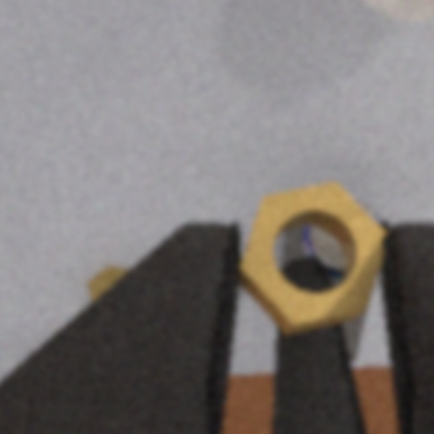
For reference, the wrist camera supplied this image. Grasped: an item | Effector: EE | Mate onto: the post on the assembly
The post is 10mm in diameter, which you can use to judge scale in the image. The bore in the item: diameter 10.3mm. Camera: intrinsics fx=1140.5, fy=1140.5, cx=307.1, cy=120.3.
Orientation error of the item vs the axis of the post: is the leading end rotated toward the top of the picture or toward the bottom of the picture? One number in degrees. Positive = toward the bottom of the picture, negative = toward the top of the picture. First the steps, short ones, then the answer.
Leading end at [305, 265]
10 mm back along its center line: [317, 248]
If it were straight, that would be at [303, 265]
The difference has a component of 16.5 px toward the top of the picture
At about 8.45 px/mm, that's 16.5 / 8.45 = 2.0 mm
Its back end leans asin(2.0 / 10) = 12° that way, so its leading end points toward the bottom of the picture
Final answer: +12
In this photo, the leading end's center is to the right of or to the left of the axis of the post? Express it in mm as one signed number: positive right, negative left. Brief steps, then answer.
Leading end at [305, 265], post at [344, 232]
Gap along the axis ≈ 9.7 mm
Pushed straight on, it lands at [308, 265]
Its miss has a component of 36.6 px left
Scale that way ≈ 7.34 px/mm
Offset = 36.6 / 7.34 = 5.0 mm
Final answer: -5.0
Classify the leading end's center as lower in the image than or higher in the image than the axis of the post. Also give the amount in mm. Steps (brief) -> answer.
Leading end at [305, 265], post at [344, 232]
Gap along the axis ≈ 9.7 mm
Pushed straight on, it lands at [308, 265]
Its miss has a component of 32.9 px toward the bottom of the picture
Scale that way ≈ 7.38 px/mm
Offset = 32.9 / 7.38 = 4.5 mm
Final answer: lower, 4.5 mm
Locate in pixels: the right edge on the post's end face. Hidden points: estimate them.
[379, 232]
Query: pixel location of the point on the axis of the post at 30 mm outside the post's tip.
[344, 224]
